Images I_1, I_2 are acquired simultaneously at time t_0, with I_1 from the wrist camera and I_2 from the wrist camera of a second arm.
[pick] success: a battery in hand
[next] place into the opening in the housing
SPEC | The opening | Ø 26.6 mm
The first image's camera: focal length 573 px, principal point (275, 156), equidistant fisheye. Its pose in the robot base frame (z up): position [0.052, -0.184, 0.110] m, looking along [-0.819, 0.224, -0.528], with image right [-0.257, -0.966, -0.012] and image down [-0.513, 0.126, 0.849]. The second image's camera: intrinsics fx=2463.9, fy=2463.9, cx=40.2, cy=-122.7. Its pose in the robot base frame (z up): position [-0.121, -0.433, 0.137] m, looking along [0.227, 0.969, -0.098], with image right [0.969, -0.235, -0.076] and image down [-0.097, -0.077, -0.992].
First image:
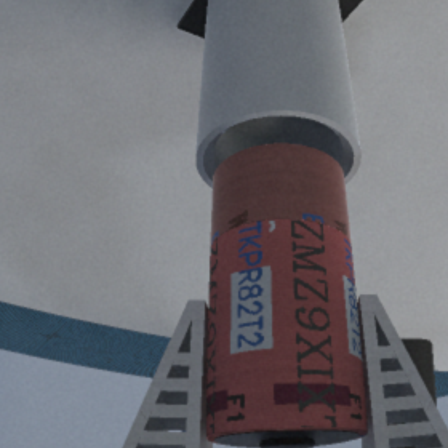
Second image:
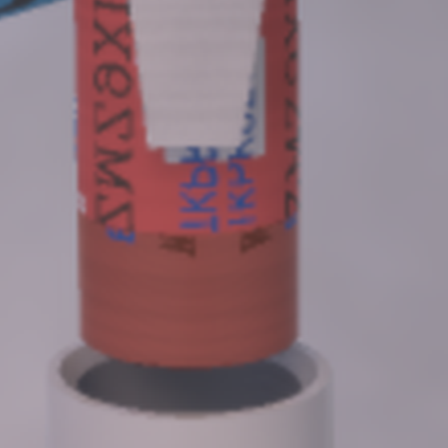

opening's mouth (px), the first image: (278, 163)
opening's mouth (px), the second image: (188, 368)
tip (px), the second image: (189, 333)
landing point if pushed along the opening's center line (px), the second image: (189, 368)

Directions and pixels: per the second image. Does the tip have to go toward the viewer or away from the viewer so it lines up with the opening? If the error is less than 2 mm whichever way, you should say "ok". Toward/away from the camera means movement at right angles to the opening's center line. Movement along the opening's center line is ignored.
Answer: ok
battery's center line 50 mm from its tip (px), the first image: (287, 440)
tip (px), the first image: (278, 181)

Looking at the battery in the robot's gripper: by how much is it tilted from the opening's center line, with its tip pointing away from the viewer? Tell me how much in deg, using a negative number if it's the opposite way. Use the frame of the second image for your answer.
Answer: 0

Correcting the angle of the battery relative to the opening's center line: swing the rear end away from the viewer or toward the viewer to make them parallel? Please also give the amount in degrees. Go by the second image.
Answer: 0°
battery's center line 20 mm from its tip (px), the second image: (187, 168)
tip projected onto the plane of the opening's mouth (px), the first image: (277, 163)

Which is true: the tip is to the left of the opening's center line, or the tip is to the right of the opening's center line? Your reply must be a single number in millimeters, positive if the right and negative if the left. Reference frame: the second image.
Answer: 0.1
